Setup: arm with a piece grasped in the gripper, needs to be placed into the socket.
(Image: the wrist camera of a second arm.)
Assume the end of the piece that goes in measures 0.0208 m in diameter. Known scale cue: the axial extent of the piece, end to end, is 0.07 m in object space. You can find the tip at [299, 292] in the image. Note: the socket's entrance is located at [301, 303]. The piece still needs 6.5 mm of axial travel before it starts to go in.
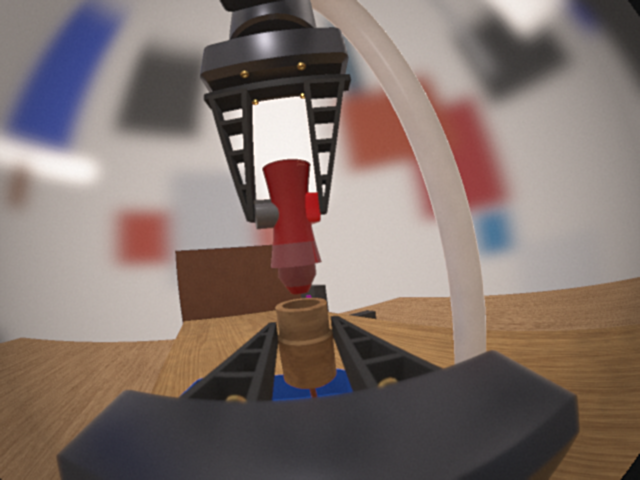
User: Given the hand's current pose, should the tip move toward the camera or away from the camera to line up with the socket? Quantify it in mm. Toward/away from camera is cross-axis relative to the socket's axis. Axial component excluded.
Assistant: Unclear from this view: somewhere between 3 mm toward and 8 mm away. A closer look or another angle would help.
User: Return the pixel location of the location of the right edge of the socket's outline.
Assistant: [319, 301]
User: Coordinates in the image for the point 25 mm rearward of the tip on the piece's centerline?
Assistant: [294, 247]
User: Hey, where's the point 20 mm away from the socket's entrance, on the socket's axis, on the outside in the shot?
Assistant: [296, 268]
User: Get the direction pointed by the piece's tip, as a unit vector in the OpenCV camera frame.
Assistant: [0.11, 0.99, -0.04]
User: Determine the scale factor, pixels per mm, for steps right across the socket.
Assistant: 1.8
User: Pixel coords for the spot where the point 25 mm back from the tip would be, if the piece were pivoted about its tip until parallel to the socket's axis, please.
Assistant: [294, 247]
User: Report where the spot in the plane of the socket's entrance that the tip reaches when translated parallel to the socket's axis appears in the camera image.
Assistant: [301, 303]
